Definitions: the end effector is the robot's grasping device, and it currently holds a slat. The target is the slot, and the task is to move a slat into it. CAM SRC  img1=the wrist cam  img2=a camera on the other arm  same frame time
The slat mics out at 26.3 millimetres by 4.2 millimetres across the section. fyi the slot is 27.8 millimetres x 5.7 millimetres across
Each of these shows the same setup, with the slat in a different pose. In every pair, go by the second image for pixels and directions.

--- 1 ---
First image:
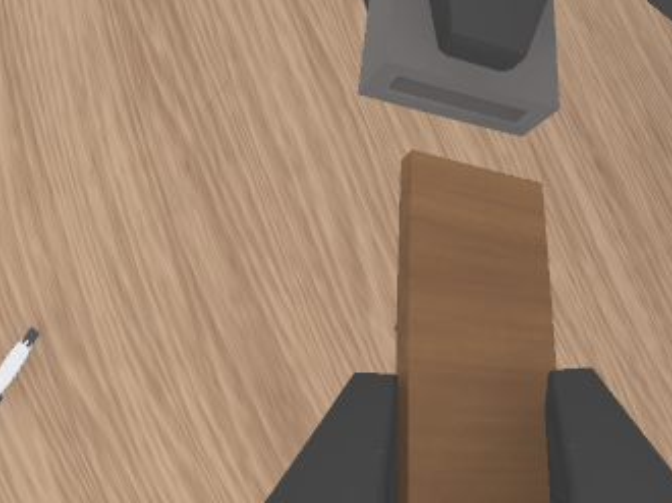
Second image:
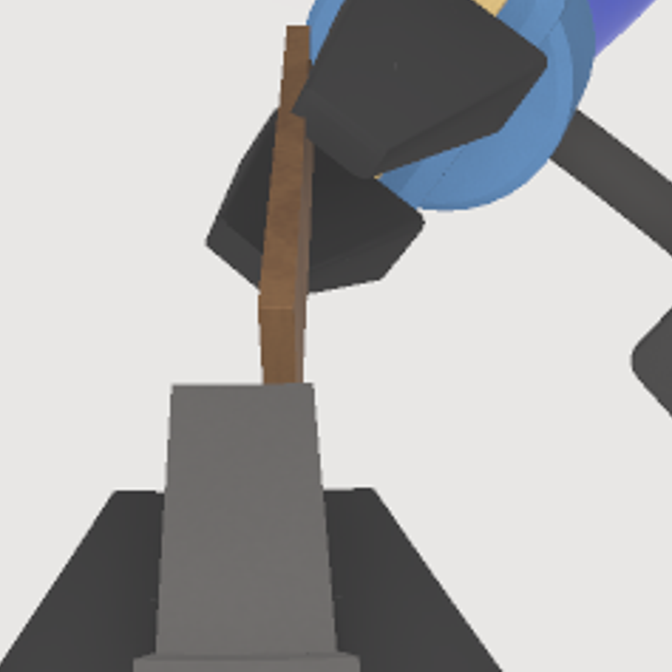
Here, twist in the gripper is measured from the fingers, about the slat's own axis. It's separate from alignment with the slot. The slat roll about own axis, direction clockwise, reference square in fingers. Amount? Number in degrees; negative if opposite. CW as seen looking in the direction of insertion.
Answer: 31
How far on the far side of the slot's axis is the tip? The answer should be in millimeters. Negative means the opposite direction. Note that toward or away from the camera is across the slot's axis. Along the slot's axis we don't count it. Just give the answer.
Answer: -0.8
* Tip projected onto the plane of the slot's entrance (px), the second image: [284, 485]

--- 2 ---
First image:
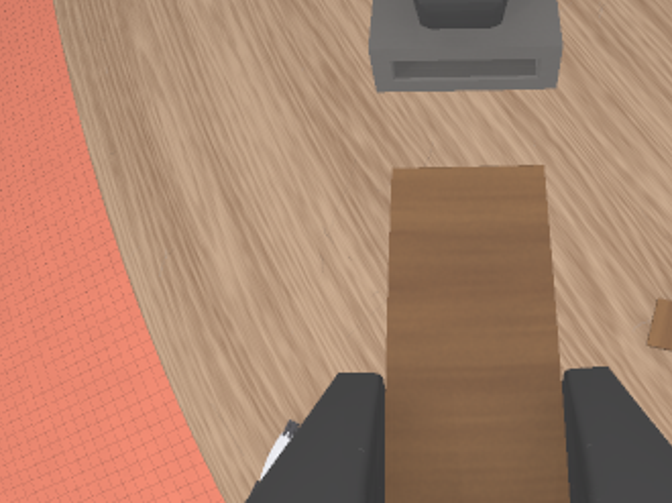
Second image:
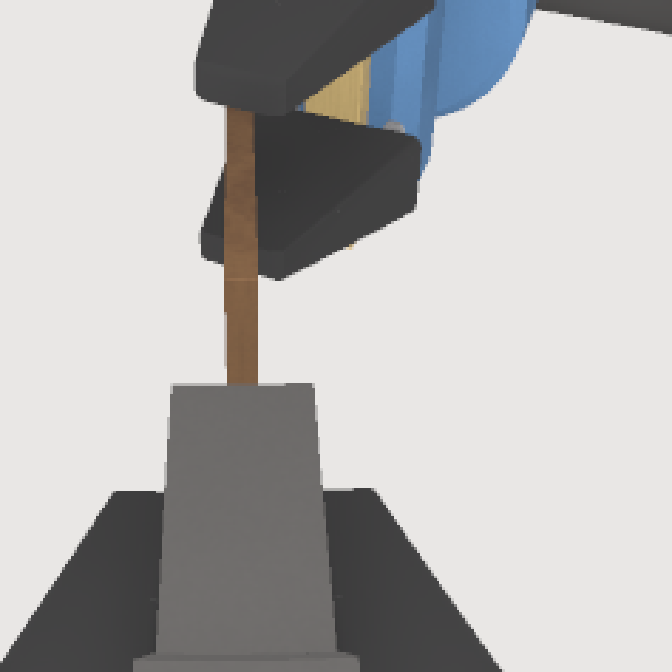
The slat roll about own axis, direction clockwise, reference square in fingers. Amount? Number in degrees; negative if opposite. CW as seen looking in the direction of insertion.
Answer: 0
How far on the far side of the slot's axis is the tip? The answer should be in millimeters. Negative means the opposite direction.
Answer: 0.0
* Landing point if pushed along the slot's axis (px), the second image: [243, 490]

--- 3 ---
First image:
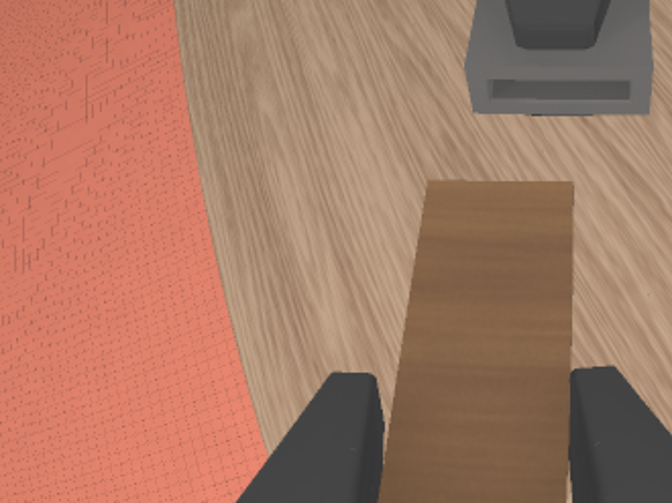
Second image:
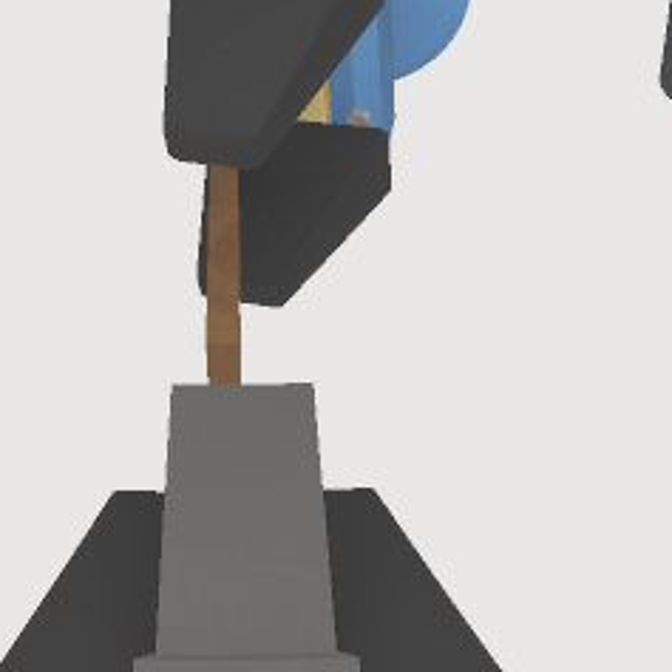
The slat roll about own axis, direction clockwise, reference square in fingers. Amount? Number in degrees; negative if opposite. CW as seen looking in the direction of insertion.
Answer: -6
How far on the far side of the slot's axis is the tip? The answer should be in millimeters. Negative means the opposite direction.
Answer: 9.7
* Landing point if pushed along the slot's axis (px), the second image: [224, 537]
